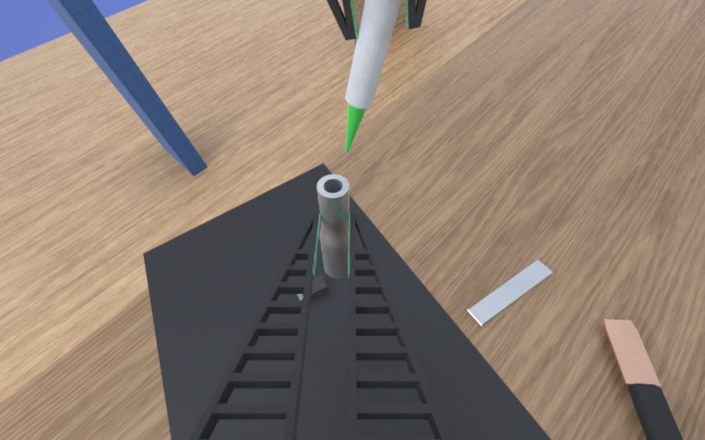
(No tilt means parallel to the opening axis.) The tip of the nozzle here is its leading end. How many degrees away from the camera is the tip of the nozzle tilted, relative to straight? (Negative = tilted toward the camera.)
-3°
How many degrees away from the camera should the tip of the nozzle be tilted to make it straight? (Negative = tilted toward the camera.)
3°
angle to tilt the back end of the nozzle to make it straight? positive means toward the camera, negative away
+3°
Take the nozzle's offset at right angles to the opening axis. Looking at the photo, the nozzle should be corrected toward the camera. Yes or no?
Yes
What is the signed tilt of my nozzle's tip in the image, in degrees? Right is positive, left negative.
-12°
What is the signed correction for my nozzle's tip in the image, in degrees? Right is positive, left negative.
12°
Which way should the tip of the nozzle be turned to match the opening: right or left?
Right
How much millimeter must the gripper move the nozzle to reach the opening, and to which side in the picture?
8.2 mm to the left
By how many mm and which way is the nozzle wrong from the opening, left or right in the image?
8.2 mm right
